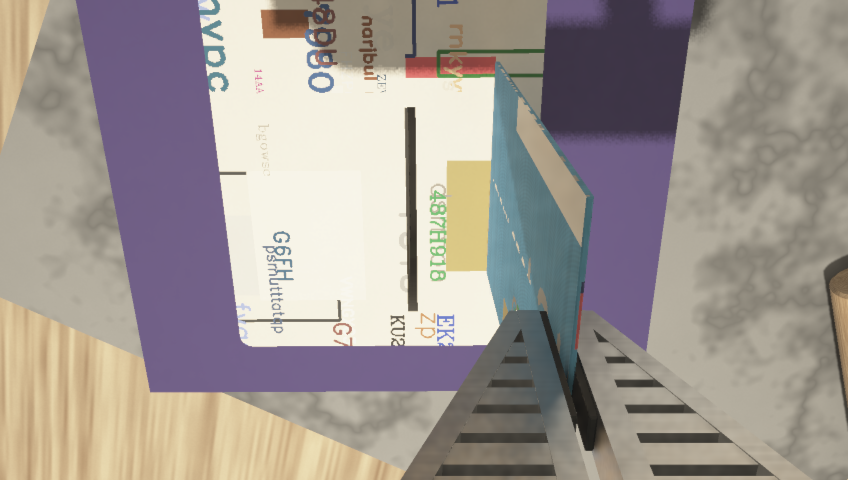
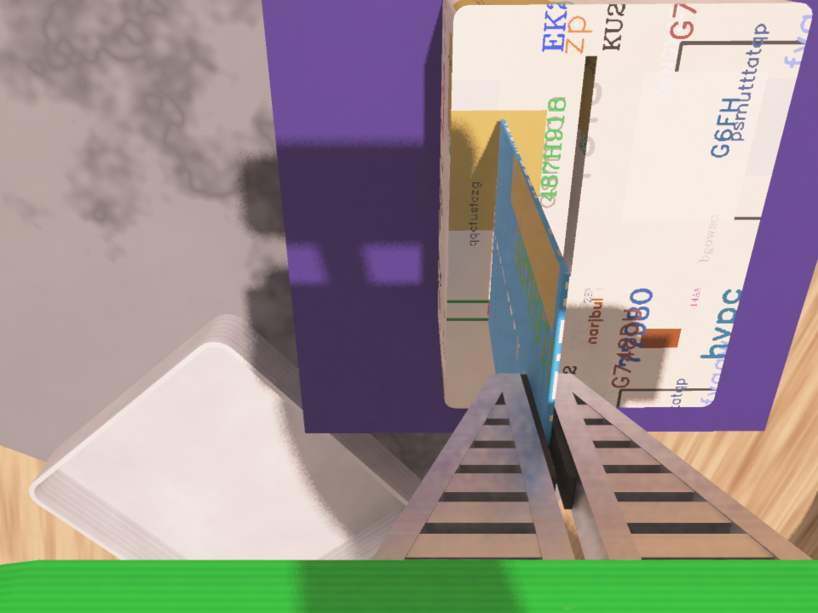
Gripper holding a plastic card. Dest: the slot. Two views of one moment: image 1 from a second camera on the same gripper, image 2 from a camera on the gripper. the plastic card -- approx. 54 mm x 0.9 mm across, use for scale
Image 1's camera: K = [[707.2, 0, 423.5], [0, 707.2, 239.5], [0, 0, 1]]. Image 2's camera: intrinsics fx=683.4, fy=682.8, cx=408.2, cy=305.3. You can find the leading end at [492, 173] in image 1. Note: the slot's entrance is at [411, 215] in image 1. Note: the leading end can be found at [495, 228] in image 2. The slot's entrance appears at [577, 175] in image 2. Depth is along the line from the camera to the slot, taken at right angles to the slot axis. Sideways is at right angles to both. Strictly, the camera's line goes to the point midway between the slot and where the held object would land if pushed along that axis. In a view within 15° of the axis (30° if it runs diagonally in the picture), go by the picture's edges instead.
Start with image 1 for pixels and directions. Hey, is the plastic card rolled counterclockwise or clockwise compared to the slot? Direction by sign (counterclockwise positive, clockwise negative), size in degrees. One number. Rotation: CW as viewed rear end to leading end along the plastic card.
0

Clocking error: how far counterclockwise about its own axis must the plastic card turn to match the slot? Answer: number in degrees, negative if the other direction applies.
0

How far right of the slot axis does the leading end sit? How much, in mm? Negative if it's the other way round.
21.1

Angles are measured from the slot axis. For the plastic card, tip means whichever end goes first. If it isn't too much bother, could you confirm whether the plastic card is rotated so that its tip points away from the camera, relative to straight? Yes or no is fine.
No

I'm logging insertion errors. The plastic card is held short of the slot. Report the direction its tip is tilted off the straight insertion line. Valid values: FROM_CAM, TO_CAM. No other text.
TO_CAM

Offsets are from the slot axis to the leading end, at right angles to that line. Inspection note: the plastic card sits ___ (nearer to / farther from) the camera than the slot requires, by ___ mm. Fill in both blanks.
Nearer to, 10.2 mm

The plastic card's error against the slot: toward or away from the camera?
Toward

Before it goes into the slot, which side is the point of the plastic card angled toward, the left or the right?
It's angled toward the left.
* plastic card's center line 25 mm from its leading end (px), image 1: [506, 212]
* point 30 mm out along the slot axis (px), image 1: [409, 265]
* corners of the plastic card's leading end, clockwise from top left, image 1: [494, 67], [498, 67], [490, 267], [486, 267]
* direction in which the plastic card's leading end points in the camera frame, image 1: [-0.03, -0.41, 0.91]
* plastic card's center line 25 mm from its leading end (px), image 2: [505, 269]
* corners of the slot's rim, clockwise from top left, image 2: [585, 55], [597, 55], [570, 276], [560, 276]
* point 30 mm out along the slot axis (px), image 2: [609, 220]
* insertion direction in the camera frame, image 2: [0.00, -0.48, 0.88]
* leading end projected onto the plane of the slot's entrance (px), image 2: [494, 222]
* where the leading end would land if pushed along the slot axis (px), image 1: [490, 168]
